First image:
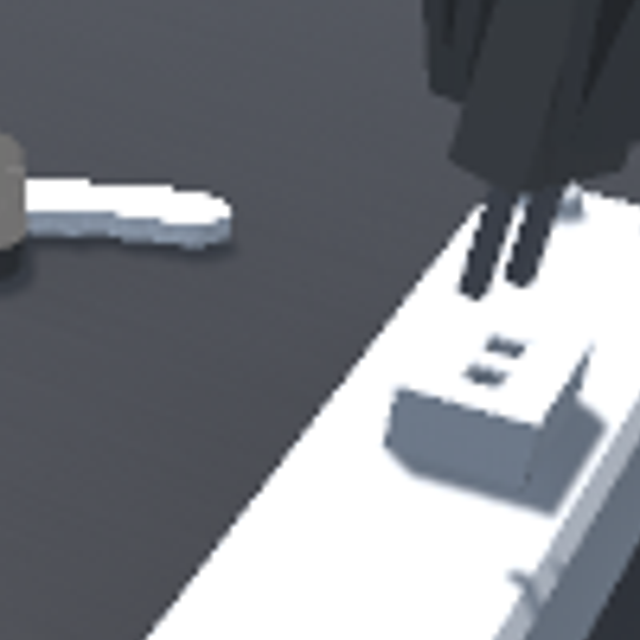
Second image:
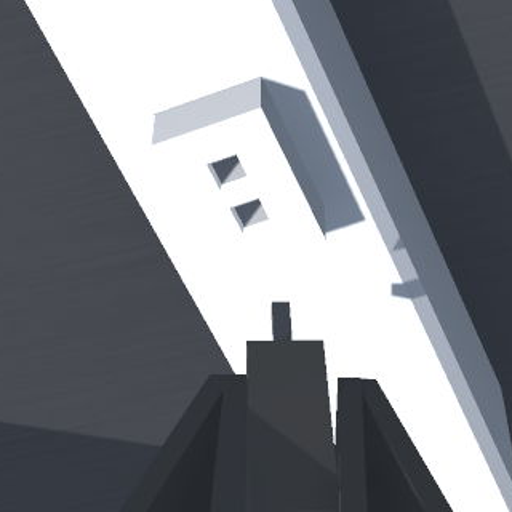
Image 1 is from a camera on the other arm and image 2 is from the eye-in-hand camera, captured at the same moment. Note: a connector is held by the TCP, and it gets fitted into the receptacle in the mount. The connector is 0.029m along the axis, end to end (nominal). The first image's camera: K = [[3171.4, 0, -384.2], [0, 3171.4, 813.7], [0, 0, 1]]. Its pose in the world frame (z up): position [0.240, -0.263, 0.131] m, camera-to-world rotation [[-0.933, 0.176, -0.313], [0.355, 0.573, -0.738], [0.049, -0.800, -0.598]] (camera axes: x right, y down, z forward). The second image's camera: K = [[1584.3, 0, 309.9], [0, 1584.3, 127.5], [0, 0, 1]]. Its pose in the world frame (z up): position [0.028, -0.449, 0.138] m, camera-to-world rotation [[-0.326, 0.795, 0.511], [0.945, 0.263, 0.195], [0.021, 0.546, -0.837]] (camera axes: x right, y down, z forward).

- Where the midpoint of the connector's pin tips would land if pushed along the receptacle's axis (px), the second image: (279, 264)
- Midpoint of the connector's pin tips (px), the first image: (494, 287)
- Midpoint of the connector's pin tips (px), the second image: (279, 333)
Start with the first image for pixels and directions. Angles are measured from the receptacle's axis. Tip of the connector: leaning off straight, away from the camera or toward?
Toward
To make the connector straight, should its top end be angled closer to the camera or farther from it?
It should be angled closer to the camera.
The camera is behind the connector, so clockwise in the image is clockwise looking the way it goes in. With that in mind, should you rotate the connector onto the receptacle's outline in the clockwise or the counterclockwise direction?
Rotate it in the counterclockwise direction.
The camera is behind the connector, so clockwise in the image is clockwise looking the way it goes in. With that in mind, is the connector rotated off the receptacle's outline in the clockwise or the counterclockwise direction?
It's rotated off in the clockwise direction.
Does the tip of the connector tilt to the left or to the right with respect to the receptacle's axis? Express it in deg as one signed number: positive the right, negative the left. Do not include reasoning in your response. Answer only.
-4
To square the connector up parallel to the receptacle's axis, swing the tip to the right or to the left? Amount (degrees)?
4° right
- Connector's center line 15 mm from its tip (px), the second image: (286, 445)
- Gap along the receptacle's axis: 10 mm
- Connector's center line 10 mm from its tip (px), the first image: (540, 149)
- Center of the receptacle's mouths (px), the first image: (497, 360)
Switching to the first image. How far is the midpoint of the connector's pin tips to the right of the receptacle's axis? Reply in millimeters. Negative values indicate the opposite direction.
-1
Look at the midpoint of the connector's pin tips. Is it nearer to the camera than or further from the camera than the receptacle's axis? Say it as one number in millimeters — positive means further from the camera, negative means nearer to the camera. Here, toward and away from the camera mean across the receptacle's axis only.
-8
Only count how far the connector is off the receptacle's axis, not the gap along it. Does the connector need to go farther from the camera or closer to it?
Farther from the camera, by 8 mm.
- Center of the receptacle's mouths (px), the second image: (240, 193)
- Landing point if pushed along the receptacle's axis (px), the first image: (465, 411)
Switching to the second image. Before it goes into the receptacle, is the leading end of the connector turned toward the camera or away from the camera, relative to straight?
away
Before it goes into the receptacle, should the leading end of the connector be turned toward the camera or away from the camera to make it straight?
toward
